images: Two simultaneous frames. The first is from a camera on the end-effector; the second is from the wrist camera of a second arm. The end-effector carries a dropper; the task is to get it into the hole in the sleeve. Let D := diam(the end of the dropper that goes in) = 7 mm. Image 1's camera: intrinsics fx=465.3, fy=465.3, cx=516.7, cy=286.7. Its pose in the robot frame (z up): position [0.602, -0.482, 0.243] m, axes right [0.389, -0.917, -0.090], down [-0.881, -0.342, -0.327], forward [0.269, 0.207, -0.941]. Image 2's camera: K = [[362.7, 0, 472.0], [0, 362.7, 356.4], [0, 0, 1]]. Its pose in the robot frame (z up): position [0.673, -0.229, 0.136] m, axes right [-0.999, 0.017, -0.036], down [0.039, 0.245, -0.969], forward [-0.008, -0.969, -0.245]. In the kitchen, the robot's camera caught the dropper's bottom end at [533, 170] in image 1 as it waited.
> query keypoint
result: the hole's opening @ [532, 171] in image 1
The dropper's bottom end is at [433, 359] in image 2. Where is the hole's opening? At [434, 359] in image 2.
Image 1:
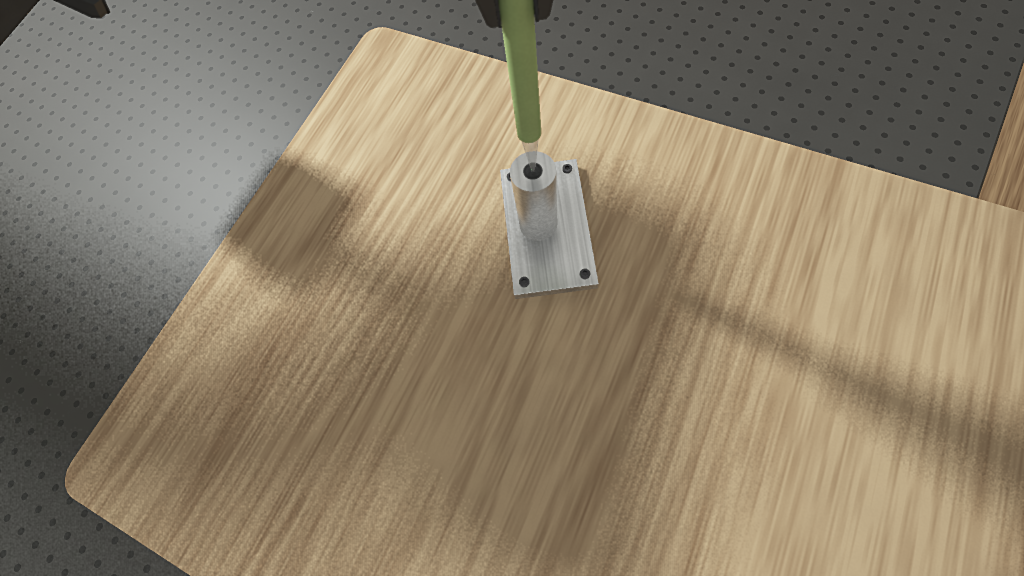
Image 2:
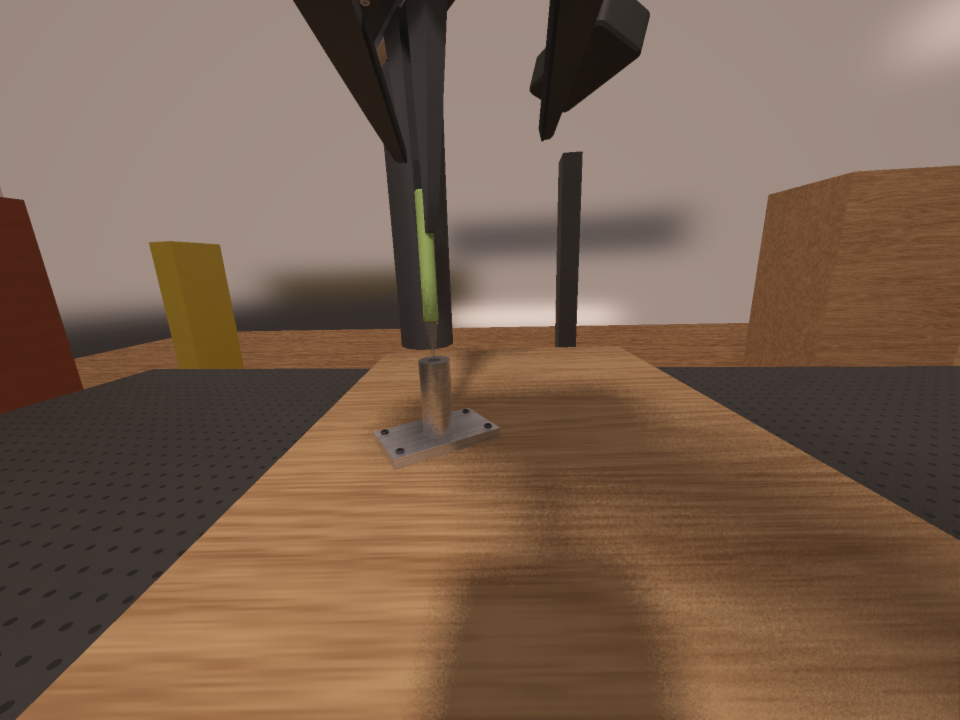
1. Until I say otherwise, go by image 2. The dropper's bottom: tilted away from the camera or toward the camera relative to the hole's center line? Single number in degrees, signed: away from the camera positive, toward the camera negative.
0.0
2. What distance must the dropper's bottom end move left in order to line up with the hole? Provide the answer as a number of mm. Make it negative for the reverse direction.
-0.3
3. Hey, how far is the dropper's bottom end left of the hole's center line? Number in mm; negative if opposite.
+0.3
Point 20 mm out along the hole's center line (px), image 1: [529, 139]
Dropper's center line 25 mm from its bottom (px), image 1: [528, 129]
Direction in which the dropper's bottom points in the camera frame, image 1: [0.09, 0.33, 0.94]
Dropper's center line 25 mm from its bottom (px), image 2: [430, 317]
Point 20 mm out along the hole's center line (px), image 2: [432, 325]
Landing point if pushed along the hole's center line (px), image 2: [433, 359]
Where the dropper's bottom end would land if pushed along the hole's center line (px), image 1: [533, 170]
